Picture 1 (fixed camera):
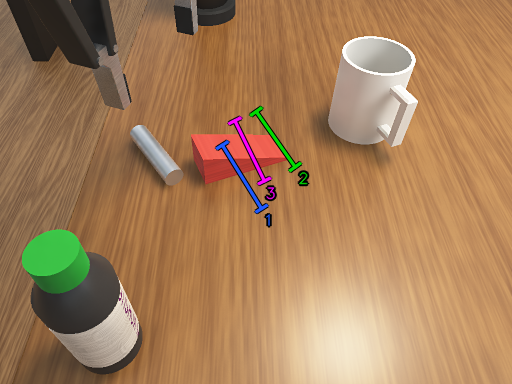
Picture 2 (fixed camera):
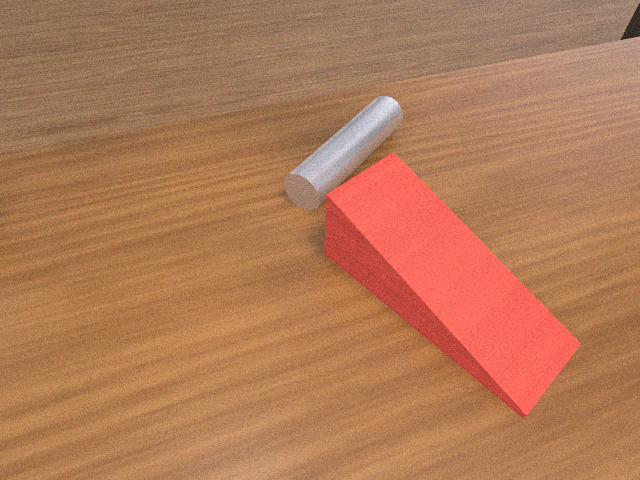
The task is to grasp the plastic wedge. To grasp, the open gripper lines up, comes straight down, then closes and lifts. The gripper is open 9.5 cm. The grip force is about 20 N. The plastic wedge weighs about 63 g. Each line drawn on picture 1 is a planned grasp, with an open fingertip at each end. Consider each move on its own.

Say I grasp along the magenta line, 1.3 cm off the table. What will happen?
It's held firmly, and lifts cleanly.

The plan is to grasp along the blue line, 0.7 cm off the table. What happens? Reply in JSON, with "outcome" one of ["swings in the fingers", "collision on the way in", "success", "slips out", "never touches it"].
{"outcome": "success"}

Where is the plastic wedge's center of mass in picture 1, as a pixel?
(230, 154)
